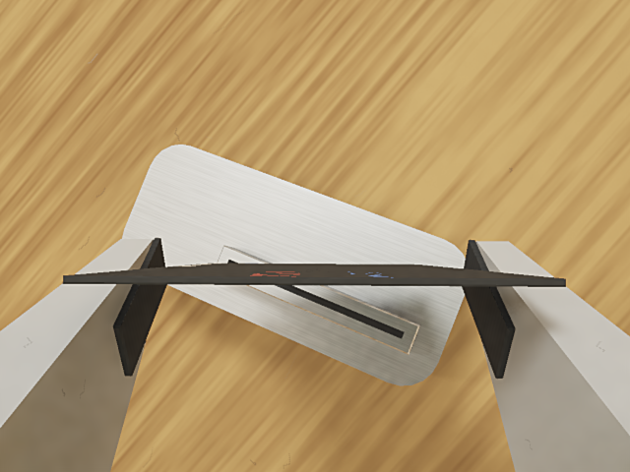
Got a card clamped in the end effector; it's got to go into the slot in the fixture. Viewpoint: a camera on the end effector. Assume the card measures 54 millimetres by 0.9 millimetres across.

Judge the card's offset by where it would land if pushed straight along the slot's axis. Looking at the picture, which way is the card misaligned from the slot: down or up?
Up
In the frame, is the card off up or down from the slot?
up
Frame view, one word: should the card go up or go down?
down
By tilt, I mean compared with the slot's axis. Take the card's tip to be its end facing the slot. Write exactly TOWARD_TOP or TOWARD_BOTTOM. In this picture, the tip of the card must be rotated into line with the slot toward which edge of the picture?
TOWARD_BOTTOM
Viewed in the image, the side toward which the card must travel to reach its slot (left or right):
Left
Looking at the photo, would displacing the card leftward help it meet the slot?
Yes
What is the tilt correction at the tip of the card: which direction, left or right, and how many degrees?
Right, 12°
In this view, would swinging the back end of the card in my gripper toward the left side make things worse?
No
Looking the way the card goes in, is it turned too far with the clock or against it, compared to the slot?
Against it
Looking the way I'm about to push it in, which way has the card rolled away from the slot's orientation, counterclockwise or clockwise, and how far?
Counterclockwise, 21°.
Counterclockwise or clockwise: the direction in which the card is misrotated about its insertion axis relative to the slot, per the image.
counterclockwise
